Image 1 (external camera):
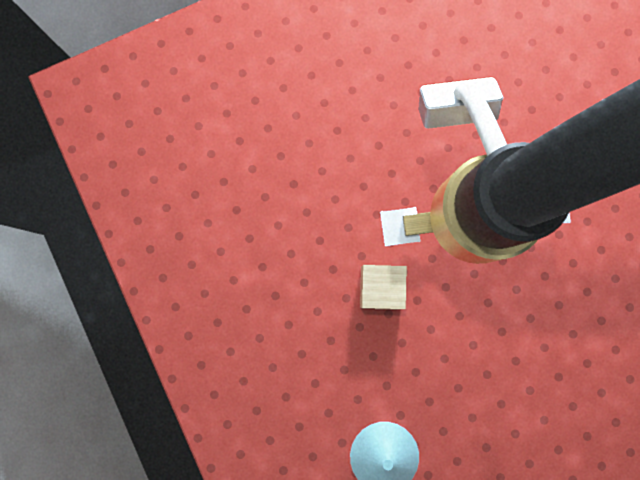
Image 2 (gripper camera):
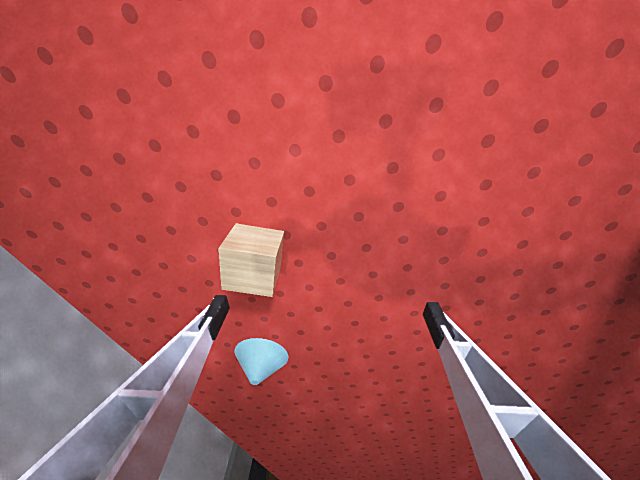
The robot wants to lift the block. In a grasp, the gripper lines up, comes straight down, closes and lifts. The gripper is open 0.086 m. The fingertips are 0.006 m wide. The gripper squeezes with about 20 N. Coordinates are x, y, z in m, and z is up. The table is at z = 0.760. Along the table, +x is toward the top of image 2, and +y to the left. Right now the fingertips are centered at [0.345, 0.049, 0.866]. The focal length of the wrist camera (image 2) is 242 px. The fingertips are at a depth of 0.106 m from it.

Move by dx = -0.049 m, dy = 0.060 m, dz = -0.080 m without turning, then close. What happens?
It's held firmly, and lifts cleanly.

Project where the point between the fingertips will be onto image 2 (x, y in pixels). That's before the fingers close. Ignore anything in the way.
[254, 270]
